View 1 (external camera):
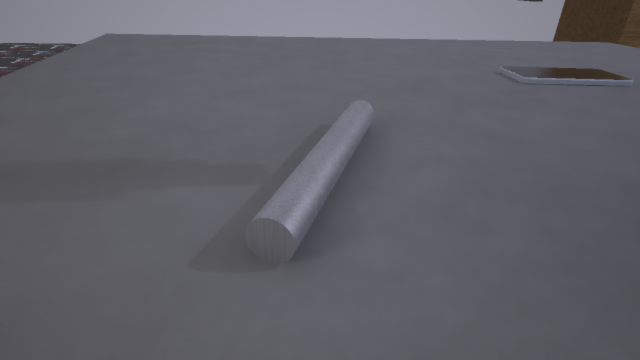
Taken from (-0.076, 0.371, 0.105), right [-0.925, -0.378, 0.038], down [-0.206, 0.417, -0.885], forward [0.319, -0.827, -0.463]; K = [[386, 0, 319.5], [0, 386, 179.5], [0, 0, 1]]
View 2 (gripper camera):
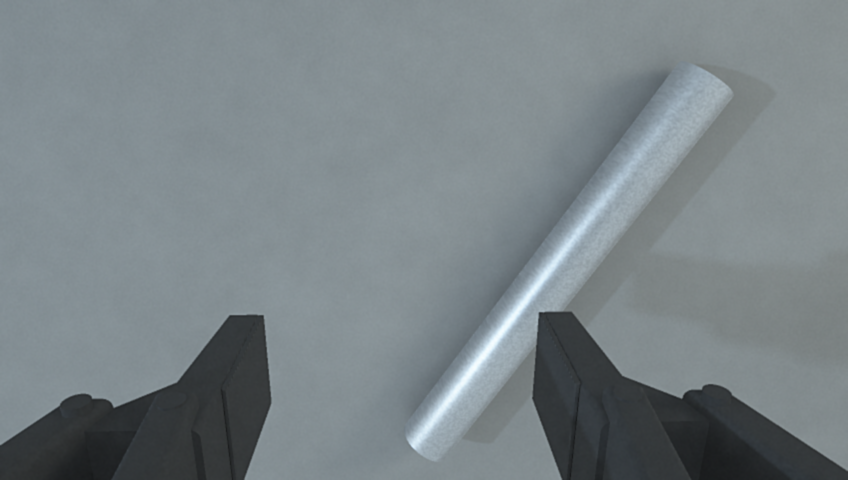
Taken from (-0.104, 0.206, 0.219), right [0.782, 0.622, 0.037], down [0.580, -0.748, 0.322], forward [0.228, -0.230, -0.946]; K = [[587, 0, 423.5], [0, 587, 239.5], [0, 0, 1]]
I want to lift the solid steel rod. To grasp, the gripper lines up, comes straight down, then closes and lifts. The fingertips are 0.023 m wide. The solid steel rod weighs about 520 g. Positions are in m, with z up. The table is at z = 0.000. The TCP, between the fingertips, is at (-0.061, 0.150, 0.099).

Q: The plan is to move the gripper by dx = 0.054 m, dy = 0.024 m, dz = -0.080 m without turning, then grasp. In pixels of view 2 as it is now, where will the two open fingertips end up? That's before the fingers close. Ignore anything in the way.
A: (473, 282) and (638, 280)

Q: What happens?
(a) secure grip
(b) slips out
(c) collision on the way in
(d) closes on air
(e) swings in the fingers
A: b

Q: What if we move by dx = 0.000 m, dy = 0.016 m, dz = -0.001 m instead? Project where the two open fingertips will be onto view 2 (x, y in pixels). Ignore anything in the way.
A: (308, 308) and (580, 306)

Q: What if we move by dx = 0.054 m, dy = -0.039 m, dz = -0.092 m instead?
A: (372, 380) and (521, 378)

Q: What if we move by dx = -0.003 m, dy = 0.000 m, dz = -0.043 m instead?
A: (290, 279) and (496, 277)

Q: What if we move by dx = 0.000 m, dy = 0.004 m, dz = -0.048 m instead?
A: (308, 269) and (509, 267)

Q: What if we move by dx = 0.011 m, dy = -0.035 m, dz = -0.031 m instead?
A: (256, 409) and (463, 405)

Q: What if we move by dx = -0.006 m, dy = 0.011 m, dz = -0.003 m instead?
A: (277, 304) and (546, 302)
